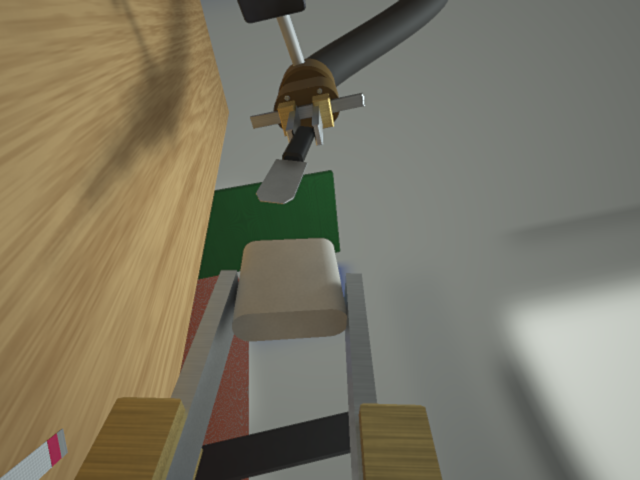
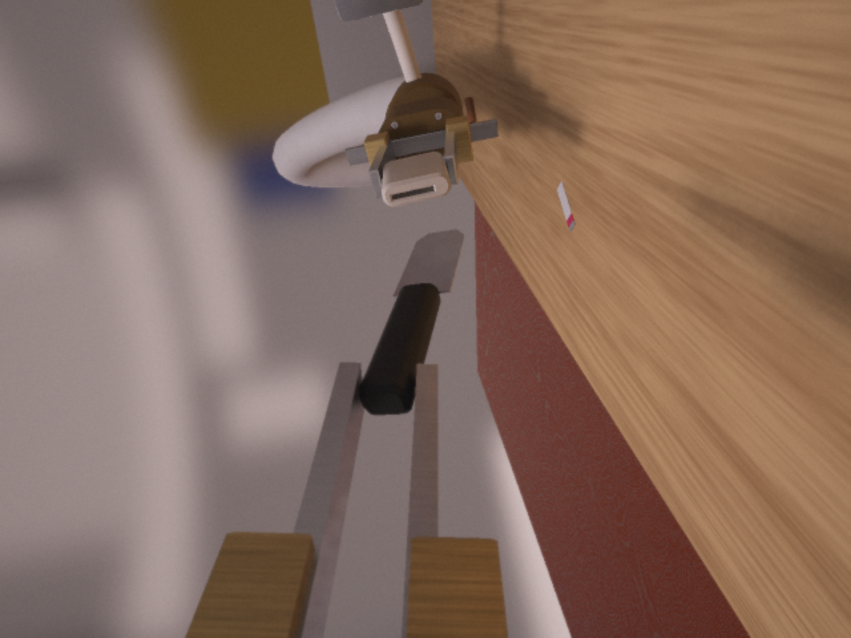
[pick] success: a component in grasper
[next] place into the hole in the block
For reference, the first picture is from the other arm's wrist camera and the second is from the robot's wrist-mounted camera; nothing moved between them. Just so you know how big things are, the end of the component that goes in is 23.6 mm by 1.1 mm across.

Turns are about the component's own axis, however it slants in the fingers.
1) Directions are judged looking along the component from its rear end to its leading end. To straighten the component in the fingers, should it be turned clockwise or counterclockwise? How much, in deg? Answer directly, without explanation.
clockwise, 14 degrees
